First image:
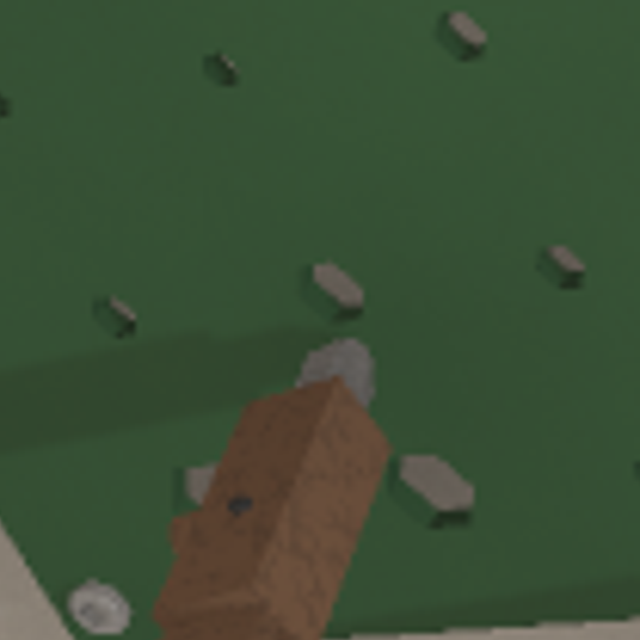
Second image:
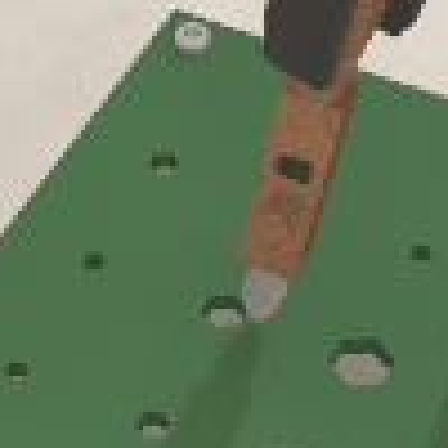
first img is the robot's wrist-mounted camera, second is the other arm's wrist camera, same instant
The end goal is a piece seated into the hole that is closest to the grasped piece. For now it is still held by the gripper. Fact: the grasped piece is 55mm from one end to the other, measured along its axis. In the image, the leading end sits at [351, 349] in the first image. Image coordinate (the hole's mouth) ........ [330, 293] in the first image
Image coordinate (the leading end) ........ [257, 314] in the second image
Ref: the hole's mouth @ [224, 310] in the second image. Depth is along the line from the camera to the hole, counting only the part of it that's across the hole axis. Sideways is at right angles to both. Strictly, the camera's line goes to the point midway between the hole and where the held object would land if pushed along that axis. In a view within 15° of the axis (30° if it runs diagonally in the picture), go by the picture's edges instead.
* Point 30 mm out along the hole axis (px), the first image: [115, 529]
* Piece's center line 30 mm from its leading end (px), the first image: [241, 615]
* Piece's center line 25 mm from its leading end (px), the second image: [306, 141]
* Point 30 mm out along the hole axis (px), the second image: [231, 120]
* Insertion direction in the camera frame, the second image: [0.00, 0.55, 0.83]
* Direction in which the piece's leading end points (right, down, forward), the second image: [-0.18, 0.65, 0.74]
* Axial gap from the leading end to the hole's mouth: 1.1 mm
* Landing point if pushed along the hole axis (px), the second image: [257, 320]
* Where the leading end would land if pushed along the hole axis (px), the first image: [358, 341]
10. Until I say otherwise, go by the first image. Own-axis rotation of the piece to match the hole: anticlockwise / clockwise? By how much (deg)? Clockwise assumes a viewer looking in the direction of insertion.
Unclear from this view: somewhere between 30° clockwise and 2° clockwise. A closer look or another angle would help.
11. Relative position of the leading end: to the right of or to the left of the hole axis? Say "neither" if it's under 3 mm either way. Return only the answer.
Right
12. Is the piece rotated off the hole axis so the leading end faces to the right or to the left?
Left
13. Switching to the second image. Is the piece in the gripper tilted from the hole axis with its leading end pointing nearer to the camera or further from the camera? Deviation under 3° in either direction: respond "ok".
Nearer
